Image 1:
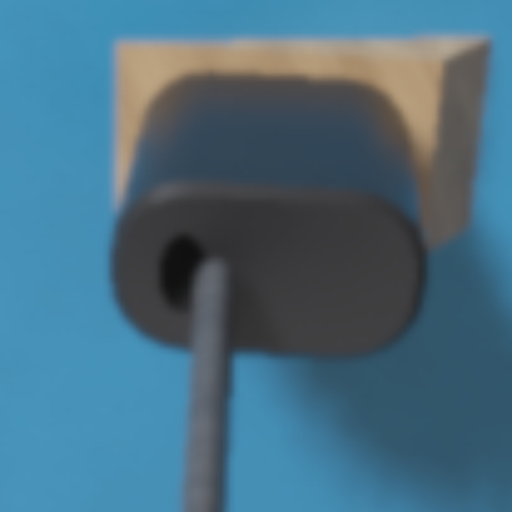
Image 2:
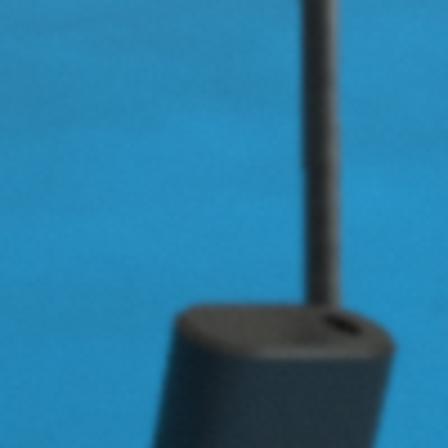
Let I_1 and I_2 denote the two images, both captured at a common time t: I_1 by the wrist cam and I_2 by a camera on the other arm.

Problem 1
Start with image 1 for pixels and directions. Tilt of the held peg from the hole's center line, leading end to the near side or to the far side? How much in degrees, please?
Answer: near side, 21°
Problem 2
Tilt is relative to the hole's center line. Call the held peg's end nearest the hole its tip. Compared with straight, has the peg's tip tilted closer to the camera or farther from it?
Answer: Closer to the camera.
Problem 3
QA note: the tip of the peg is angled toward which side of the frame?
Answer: Left
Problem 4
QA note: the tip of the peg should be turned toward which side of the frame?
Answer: Right
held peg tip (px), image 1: (216, 287)
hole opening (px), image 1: (183, 273)
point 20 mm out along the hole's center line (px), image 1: (169, 358)
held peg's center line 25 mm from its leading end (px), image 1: (205, 475)
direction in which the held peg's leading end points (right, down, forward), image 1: [0.03, -0.80, 0.60]
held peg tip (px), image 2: (322, 307)
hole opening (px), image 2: (341, 324)
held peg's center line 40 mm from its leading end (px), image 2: (318, 29)
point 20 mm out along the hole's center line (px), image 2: (368, 193)
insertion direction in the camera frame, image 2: [-0.19, 0.92, 0.33]
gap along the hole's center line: 3 mm
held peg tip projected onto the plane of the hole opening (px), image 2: (319, 323)
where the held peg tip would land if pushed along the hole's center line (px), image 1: (217, 277)
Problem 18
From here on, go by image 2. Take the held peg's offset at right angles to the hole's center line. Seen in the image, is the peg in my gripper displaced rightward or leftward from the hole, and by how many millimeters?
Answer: Leftward, 3 mm
